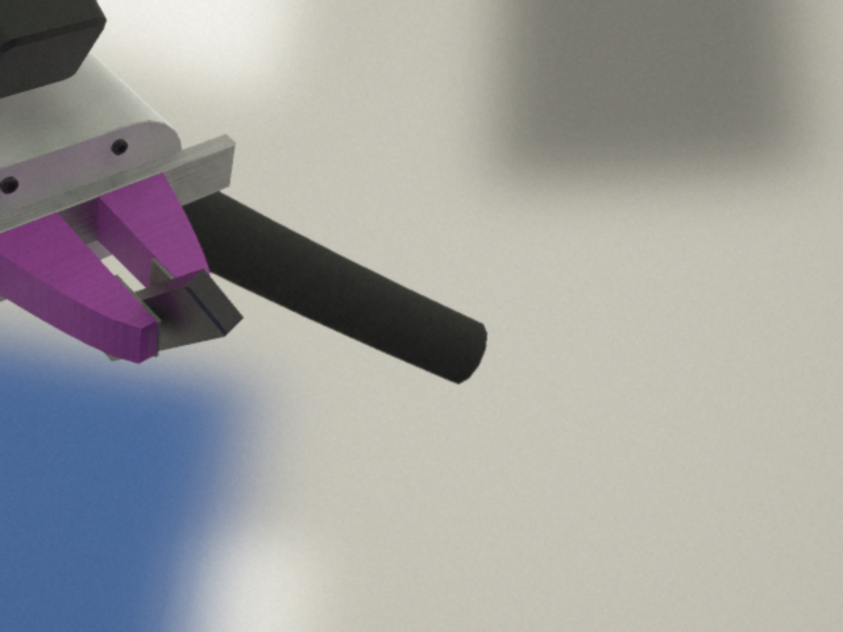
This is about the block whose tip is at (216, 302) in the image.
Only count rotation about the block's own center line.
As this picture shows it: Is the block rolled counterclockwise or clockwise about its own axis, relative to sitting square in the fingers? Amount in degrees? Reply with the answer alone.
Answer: 16 degrees counterclockwise
